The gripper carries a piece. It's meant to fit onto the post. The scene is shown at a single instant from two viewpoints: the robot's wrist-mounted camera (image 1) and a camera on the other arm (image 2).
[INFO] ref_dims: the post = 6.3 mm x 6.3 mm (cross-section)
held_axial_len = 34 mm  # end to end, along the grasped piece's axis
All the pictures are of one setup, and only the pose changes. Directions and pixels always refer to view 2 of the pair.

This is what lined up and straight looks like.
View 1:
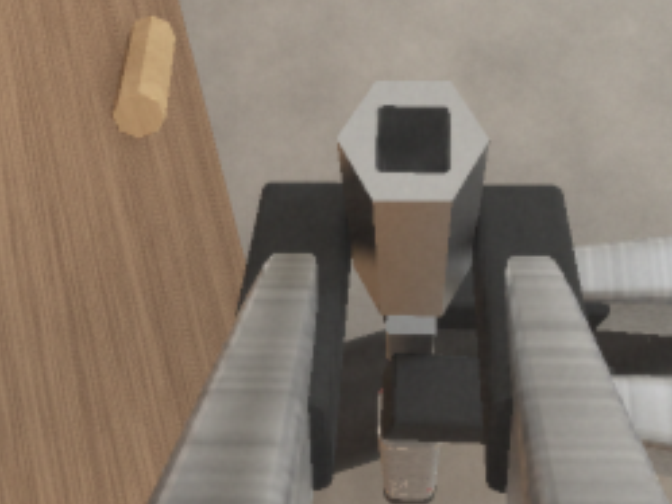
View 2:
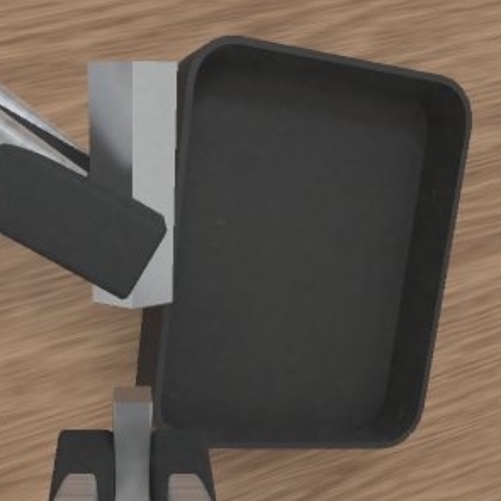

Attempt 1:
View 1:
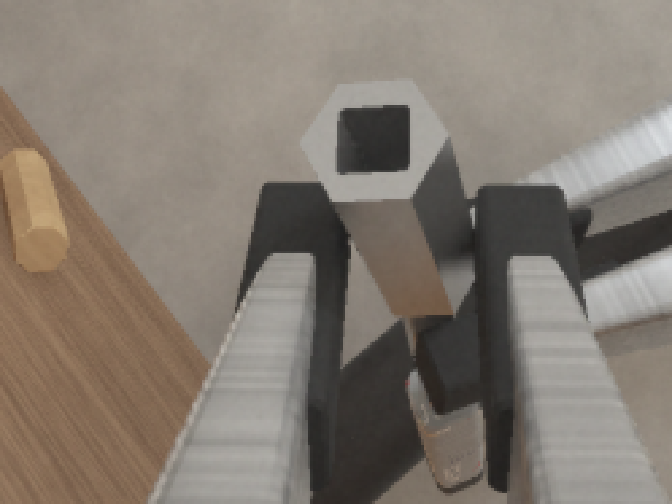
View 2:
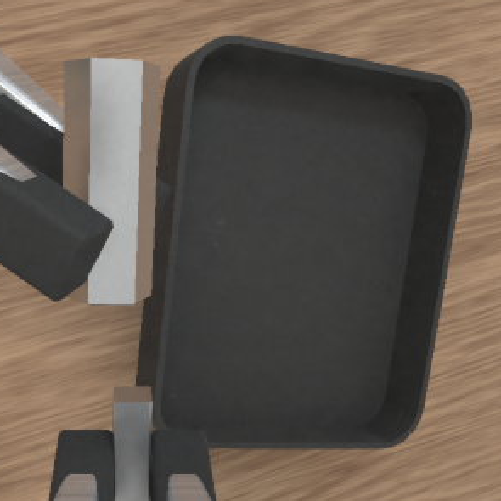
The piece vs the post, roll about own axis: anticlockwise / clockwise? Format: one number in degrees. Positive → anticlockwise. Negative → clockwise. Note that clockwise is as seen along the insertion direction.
-23

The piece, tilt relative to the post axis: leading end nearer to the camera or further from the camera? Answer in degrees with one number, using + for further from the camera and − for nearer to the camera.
-4
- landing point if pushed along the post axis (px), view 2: (108, 394)
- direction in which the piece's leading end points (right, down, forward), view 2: [-0.03, 0.96, 0.29]
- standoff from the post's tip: 16.8 mm

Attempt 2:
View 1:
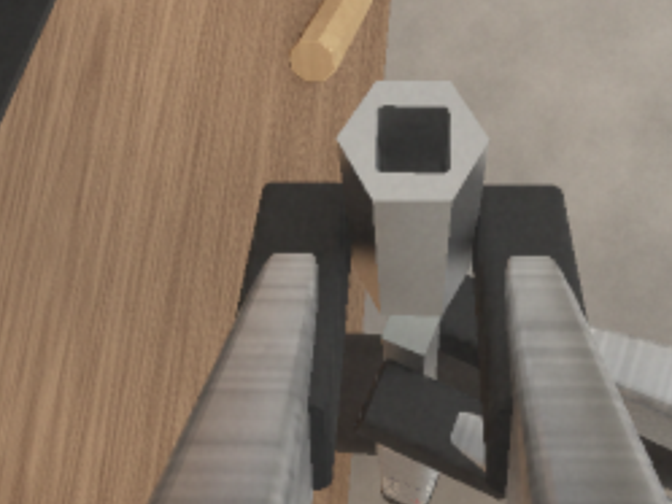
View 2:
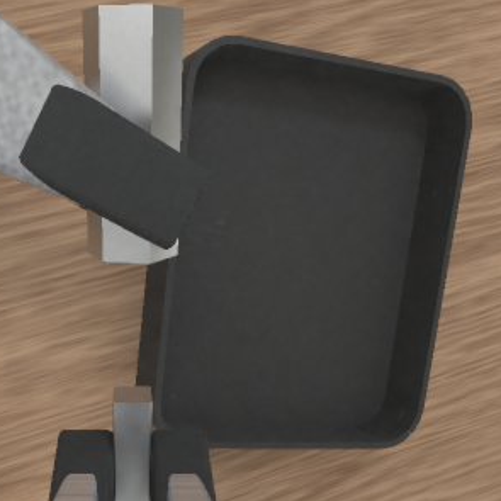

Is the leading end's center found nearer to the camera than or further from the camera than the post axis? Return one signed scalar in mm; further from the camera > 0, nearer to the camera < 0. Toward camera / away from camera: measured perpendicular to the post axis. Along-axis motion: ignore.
0.1

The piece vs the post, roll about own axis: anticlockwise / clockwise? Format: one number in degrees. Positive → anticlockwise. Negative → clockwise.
22

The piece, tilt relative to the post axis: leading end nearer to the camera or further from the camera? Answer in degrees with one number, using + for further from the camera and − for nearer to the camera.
0
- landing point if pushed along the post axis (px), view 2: (132, 394)
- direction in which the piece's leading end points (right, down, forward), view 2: [0.00, 0.93, 0.36]
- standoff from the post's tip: 23.4 mm
